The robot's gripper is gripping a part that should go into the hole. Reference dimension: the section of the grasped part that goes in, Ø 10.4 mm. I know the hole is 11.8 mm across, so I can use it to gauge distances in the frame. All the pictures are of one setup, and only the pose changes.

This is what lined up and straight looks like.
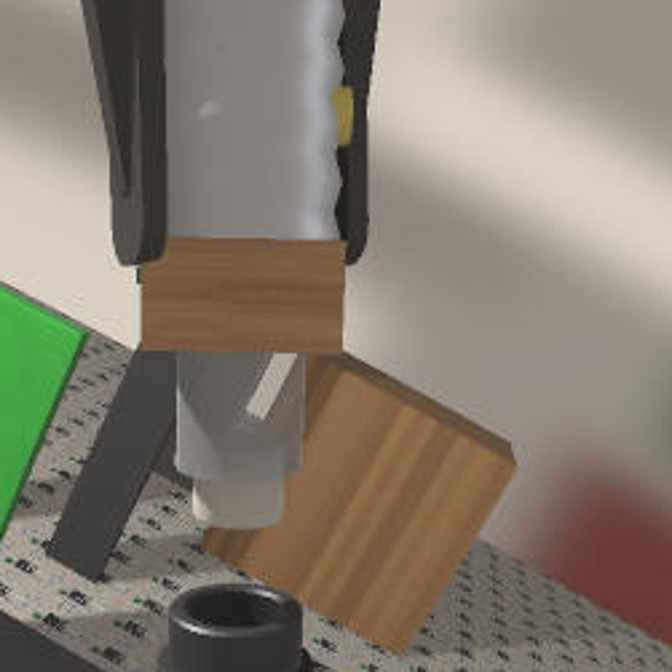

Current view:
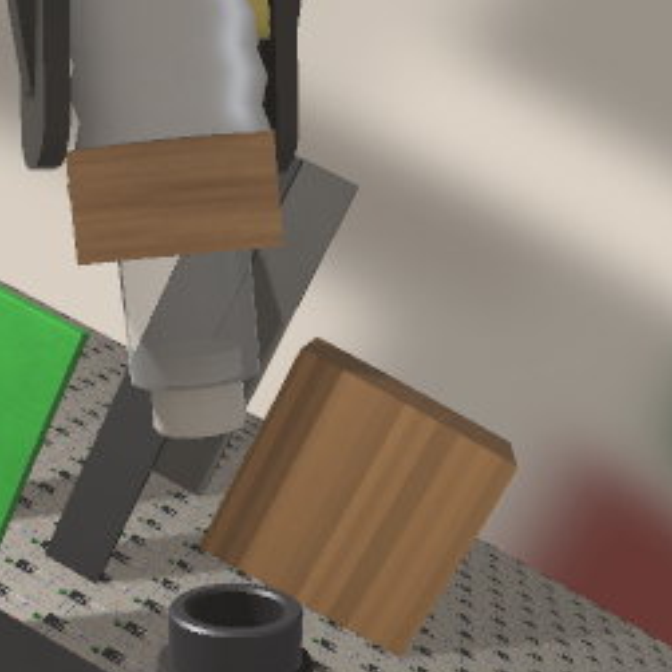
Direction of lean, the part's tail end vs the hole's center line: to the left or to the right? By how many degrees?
6° left

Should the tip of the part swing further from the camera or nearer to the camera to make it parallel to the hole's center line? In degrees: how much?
3° nearer

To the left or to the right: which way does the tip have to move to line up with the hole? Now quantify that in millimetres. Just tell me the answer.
4.4 mm right

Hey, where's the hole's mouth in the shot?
(236, 606)

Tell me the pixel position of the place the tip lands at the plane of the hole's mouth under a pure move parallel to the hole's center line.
(198, 605)

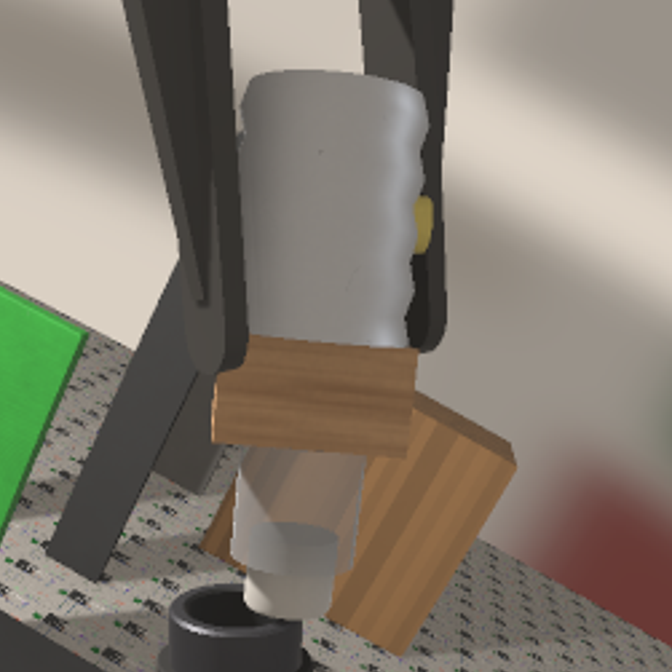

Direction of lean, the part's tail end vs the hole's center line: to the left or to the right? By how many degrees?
4° right

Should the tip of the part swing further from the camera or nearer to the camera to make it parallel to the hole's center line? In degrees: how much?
3° further

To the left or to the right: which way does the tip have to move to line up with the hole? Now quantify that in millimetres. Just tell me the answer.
6.0 mm left

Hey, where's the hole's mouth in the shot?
(236, 606)

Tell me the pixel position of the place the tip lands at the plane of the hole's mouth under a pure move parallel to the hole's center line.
(286, 609)

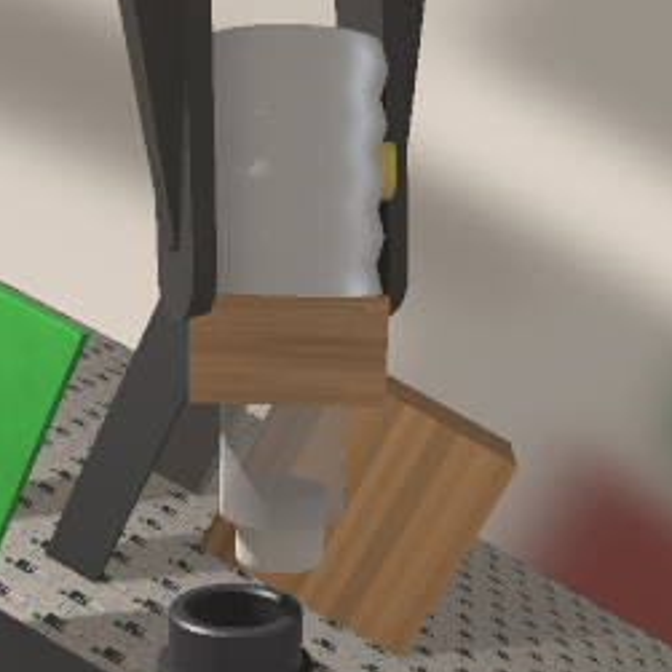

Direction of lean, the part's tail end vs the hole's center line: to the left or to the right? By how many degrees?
0°

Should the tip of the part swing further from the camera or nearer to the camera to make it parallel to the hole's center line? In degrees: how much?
0°

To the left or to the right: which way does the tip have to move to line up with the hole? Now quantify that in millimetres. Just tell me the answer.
5.0 mm left

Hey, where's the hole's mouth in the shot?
(236, 606)

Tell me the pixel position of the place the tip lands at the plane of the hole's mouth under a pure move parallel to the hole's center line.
(277, 602)

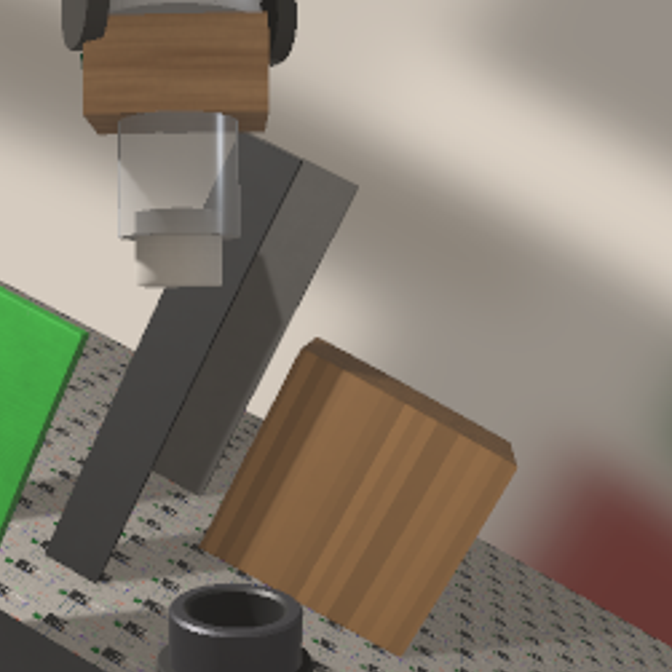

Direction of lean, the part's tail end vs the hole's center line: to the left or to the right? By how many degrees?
1° left

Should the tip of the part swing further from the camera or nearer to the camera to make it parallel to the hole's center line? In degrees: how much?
5° further

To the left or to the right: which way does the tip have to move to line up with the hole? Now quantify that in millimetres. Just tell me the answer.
7.2 mm right

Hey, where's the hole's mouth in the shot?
(236, 606)

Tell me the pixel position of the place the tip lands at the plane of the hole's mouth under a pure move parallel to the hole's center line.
(177, 578)
